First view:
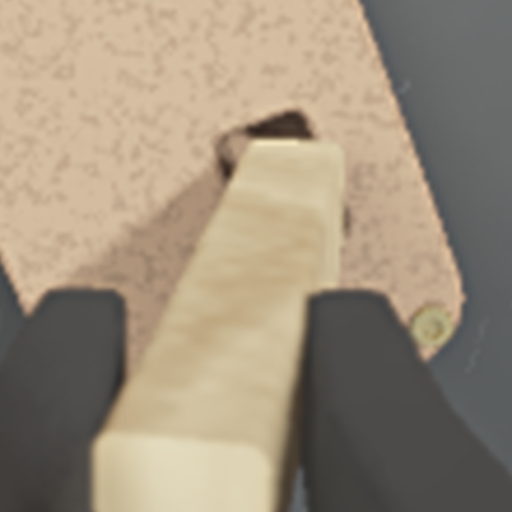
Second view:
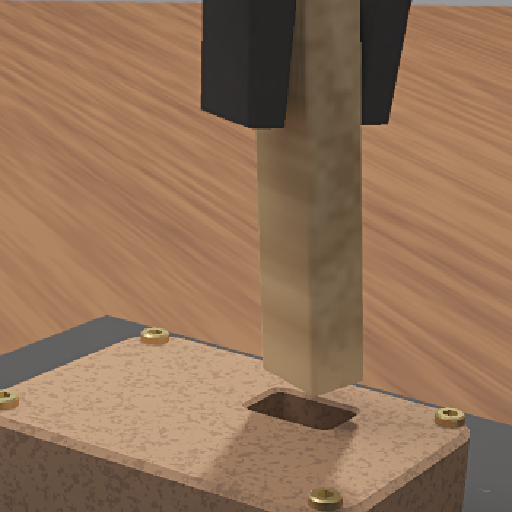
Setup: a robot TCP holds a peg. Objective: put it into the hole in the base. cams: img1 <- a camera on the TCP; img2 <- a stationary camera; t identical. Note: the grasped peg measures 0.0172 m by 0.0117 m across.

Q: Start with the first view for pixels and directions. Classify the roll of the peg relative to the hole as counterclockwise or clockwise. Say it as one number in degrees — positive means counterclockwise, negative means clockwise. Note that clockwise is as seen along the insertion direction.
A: -22
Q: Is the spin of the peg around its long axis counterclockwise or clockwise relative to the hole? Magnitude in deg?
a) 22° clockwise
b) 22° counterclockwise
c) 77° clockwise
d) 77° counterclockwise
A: a
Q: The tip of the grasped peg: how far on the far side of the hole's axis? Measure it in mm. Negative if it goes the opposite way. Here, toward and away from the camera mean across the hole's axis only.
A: 0.5
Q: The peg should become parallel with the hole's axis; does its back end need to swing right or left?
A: Right
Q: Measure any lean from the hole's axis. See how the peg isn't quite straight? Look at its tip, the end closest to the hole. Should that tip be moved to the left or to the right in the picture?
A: Left
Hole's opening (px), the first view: (280, 188)
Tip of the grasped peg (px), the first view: (293, 209)
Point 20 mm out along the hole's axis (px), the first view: (281, 242)
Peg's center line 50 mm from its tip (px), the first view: (232, 395)
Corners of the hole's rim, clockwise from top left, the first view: (209, 142), (301, 107), (350, 234), (260, 266)
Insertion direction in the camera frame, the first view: [0.07, -0.30, 0.95]
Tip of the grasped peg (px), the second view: (312, 372)
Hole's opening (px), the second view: (301, 408)
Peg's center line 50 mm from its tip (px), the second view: (307, 108)
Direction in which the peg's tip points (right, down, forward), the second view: [-0.02, 0.94, 0.33]
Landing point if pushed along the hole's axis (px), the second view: (309, 407)
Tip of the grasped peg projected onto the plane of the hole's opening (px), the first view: (293, 192)
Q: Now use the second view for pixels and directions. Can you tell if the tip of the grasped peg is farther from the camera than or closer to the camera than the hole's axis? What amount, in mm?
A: Farther, 0.6 mm
